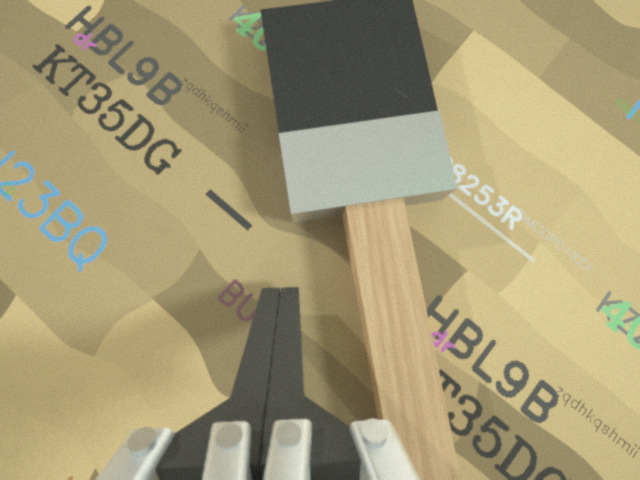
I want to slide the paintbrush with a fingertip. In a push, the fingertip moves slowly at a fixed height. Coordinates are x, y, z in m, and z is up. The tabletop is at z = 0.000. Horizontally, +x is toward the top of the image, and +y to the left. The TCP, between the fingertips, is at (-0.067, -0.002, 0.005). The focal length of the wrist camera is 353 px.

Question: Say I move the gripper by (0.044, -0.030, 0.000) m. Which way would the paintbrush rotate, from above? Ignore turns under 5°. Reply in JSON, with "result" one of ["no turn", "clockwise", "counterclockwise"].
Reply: {"result": "no turn"}

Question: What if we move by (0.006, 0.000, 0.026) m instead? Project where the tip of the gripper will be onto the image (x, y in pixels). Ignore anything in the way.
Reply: (272, 274)

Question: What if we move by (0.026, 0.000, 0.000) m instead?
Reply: (282, 218)
